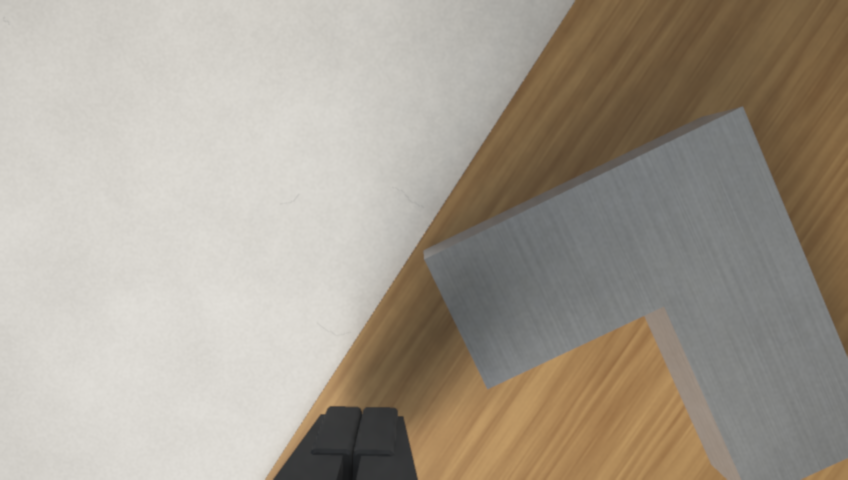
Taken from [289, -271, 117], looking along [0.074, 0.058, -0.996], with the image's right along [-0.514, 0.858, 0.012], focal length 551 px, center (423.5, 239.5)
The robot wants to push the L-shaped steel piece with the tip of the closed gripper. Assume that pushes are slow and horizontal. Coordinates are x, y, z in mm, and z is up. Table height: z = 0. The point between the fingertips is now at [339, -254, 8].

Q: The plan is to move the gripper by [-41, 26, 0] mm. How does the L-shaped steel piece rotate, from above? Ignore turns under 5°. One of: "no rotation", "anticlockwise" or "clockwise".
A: no rotation

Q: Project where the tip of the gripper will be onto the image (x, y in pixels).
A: [577, 334]
